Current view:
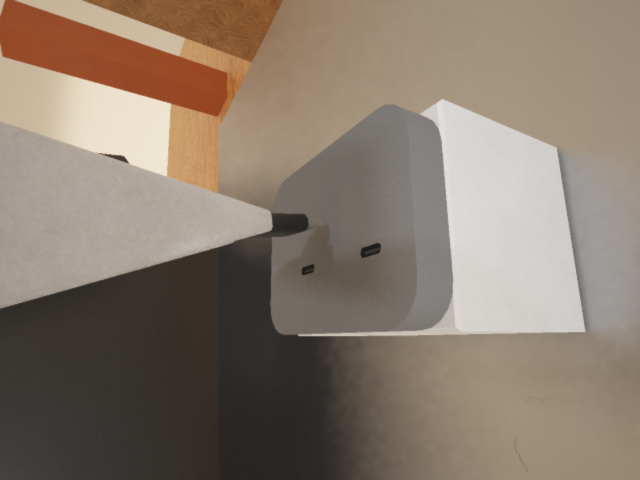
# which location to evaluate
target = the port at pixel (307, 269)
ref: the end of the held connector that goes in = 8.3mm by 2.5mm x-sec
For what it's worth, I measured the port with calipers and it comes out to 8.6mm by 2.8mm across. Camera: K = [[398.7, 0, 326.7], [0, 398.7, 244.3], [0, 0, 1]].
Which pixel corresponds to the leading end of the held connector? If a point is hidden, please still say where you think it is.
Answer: [313, 225]

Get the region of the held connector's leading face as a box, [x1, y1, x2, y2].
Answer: [305, 219, 322, 231]

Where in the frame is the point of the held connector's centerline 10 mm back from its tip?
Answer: [286, 225]

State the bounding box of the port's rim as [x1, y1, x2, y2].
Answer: [301, 264, 314, 275]

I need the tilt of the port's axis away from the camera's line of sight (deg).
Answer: 62°

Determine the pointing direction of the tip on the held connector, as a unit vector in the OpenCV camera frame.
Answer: [0.74, -0.04, 0.68]

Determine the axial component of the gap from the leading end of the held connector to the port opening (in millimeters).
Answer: 4 mm

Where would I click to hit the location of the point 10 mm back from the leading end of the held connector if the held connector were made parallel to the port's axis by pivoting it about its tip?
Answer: [283, 220]

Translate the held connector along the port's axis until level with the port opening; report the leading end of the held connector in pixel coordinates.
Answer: [324, 227]

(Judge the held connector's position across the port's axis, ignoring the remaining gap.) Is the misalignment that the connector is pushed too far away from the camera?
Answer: No

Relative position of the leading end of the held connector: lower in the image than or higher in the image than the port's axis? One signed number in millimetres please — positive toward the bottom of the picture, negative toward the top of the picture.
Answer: -14

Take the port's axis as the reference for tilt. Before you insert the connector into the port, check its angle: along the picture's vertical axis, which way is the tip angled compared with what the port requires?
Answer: Up

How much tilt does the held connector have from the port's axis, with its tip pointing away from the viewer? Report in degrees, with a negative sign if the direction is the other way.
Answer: 12

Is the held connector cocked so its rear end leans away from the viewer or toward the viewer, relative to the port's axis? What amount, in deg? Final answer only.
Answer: toward, 12°

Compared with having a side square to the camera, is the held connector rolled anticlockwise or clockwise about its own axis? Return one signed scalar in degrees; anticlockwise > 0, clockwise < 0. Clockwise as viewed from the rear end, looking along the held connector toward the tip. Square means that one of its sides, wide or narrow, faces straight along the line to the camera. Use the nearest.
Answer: 10

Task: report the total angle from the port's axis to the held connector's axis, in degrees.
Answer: 15°
